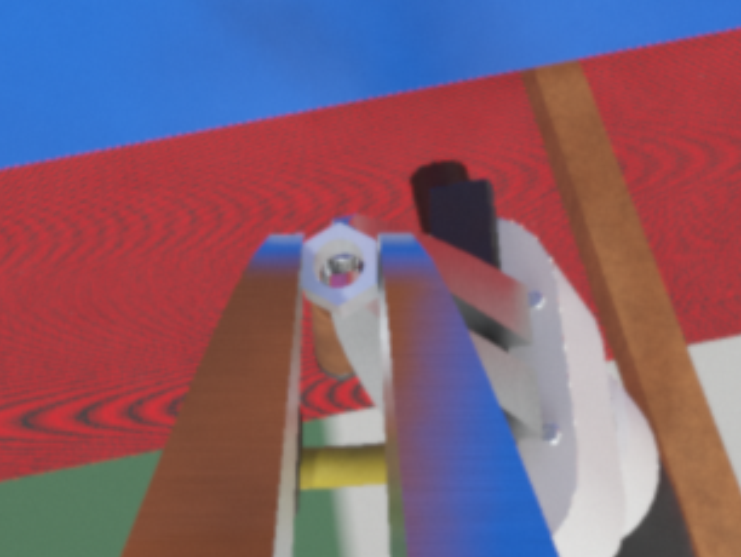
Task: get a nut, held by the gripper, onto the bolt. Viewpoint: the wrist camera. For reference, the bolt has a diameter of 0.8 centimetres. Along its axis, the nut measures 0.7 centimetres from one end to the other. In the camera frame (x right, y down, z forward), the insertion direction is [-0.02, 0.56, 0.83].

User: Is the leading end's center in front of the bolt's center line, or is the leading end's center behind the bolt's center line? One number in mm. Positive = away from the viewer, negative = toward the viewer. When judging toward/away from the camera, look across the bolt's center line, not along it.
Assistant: -10.3
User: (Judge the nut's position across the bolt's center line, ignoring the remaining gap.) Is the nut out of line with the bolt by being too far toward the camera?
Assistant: Yes
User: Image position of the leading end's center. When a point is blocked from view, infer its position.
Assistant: x=343, y=277
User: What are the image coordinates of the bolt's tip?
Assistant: x=341, y=241
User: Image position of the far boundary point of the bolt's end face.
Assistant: x=341, y=222
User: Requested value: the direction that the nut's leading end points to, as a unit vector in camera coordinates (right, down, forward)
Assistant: [0.11, 0.56, 0.82]
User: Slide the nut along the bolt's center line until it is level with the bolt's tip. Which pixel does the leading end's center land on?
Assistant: x=343, y=294
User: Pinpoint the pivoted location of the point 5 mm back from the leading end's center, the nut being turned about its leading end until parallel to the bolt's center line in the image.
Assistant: x=343, y=266
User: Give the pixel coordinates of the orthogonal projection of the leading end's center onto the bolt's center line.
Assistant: x=341, y=222
